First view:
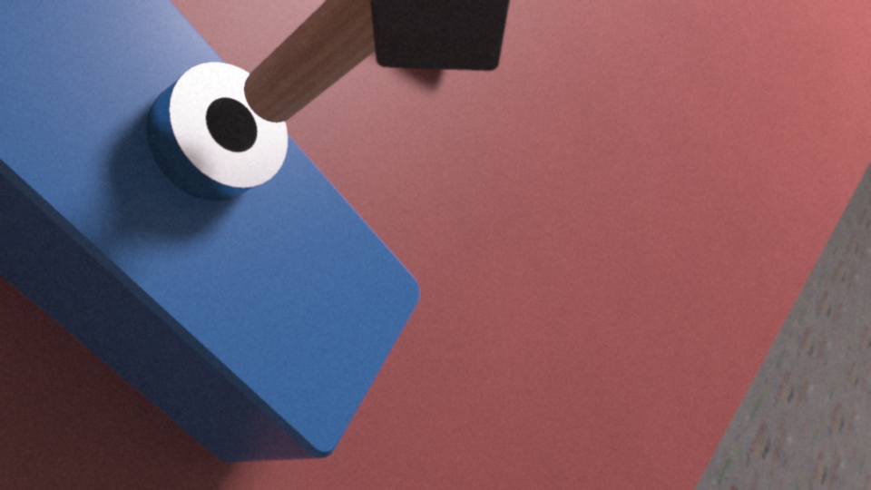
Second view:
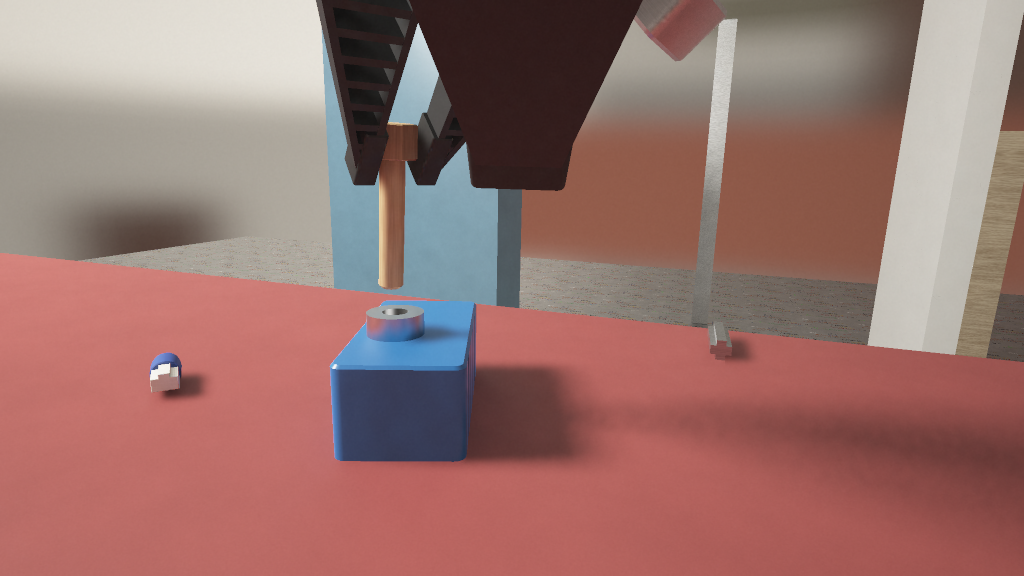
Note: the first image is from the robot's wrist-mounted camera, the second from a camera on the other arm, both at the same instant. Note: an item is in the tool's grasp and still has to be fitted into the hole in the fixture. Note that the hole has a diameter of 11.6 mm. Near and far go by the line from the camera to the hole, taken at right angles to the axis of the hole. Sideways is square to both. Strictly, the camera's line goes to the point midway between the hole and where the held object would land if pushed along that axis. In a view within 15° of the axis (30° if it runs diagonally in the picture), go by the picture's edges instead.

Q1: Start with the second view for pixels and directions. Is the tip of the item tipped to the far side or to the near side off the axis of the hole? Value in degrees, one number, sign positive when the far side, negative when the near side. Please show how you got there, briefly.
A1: If it were straight, the item would be seen about 78° from end-on
It's seen about 72° from end-on
Its back end leans 78 - 72 = 6° to the near side, so its tip points to the far side
=> 6
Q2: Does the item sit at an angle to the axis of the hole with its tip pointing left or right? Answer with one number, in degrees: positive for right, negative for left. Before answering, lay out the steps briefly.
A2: Tip at (391, 286)
50 mm back along its center line: (392, 172)
If it were straight, that would be at (388, 171)
The difference has a component of 4.2 px right
At about 2.44 px/mm, that's 4.2 / 2.44 = 1.7 mm
Its back end leans asin(1.7 / 50) = 2° that way, so its tip points left
=> -2
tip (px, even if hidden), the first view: (267, 98)
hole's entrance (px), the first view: (232, 124)
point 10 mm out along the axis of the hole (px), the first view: (259, 106)
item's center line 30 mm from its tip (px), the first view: (353, 23)
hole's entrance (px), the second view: (395, 311)
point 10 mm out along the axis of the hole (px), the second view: (394, 289)
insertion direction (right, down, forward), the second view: [-0.02, 0.98, 0.22]
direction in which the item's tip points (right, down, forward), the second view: [-0.07, 0.95, 0.30]
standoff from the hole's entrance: 11.4 mm
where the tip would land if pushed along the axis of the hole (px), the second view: (391, 311)
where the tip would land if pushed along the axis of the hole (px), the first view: (235, 119)
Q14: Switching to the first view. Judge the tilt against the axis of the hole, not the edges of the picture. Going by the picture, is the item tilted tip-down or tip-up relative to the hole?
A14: tip-down
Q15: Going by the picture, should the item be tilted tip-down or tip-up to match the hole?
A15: tip-up
